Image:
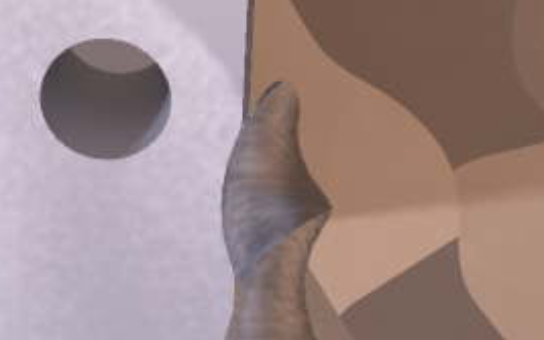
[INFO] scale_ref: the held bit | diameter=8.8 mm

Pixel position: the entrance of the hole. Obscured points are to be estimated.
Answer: (105, 99)

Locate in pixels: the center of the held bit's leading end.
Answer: (274, 124)

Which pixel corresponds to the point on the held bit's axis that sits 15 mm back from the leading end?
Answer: (277, 227)

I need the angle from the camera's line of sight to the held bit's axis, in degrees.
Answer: 32

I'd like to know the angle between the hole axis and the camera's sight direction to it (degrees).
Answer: 23

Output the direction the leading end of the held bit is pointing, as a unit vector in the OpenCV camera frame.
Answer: [-0.01, -0.58, 0.81]

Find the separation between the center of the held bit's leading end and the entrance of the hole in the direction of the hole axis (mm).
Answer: 0.8

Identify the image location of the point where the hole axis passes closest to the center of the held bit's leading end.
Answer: (104, 103)

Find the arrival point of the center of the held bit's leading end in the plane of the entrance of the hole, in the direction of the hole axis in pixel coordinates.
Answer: (274, 120)

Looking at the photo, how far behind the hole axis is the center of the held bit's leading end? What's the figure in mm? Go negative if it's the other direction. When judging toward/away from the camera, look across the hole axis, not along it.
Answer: 0.7

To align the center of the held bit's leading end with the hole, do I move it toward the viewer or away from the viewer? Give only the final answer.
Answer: Toward

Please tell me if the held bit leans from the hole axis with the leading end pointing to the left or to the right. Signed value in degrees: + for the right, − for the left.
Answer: -1

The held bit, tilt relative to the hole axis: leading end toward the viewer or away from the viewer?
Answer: Toward
